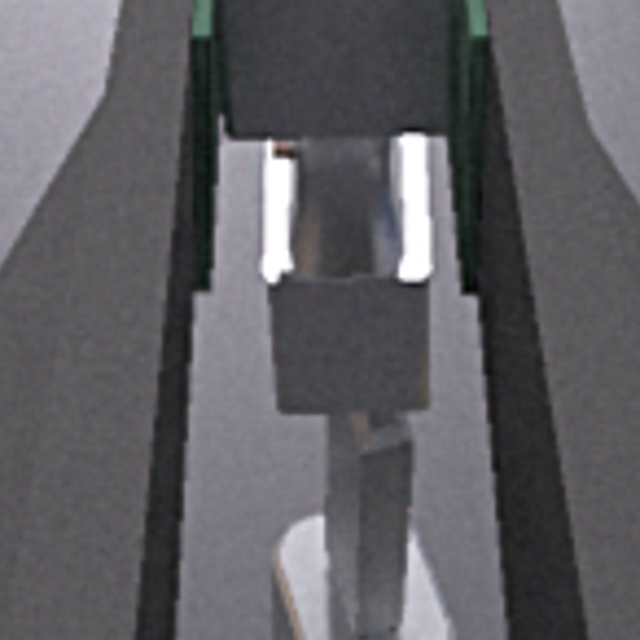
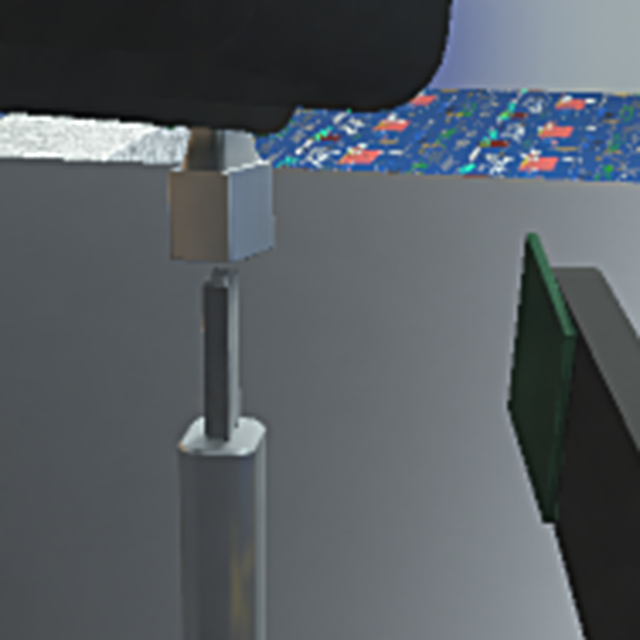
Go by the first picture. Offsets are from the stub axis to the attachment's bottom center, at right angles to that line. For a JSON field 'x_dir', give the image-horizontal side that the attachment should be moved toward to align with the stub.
right
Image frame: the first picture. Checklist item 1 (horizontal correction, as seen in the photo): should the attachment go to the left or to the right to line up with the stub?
Right
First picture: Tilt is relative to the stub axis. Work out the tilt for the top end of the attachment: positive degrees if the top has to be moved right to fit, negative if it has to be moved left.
+3.1°
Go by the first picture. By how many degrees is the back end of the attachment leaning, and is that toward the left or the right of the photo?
3.1°, toward the left.
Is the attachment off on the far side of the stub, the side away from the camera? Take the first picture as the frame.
Yes
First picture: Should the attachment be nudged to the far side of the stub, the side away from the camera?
No
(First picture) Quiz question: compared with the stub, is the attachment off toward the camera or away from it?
Away from it
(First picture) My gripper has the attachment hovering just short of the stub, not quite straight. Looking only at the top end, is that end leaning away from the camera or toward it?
Away from the camera.
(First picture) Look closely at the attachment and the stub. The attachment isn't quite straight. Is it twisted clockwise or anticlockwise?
clockwise
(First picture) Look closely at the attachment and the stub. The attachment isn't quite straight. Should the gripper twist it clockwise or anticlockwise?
anticlockwise
